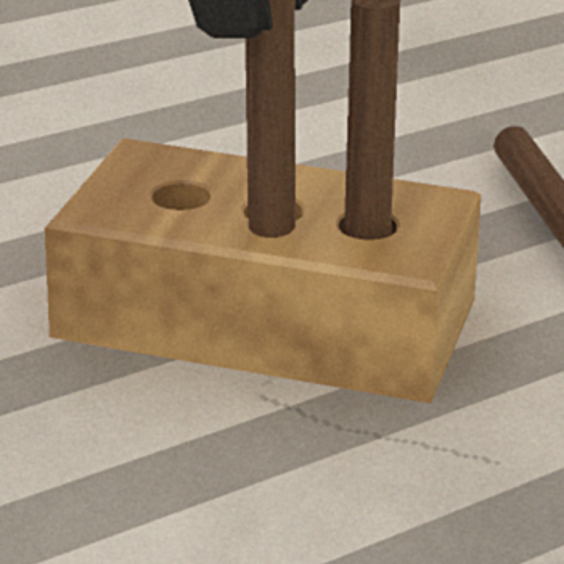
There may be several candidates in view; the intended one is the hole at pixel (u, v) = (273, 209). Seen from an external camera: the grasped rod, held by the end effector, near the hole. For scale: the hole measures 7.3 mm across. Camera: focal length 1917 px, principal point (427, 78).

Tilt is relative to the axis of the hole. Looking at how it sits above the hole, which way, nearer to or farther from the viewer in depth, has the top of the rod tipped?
Toward the viewer
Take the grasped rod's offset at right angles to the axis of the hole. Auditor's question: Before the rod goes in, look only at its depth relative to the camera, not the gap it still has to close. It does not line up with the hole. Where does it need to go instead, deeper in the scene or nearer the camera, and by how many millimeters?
Deeper in the scene, 5 mm
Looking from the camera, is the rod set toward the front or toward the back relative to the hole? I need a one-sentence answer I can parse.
It is set toward the front.
